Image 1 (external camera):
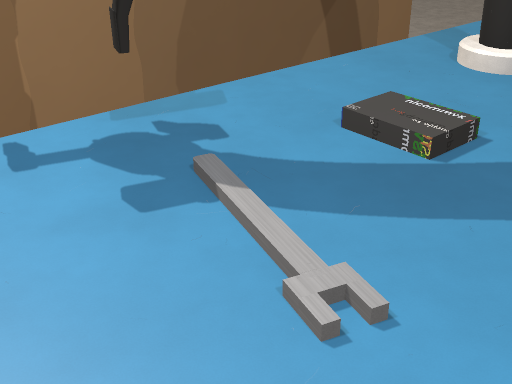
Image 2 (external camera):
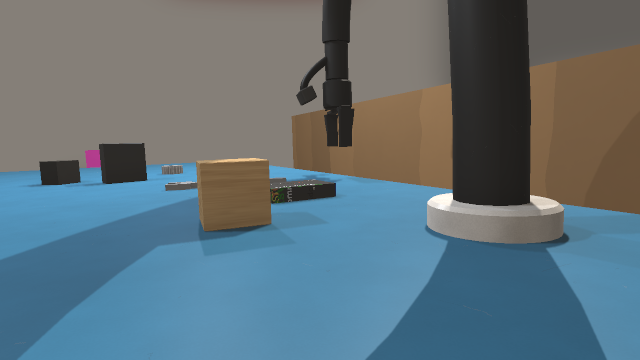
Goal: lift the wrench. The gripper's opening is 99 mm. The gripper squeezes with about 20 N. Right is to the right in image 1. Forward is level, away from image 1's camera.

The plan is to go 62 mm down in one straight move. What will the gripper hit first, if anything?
The table
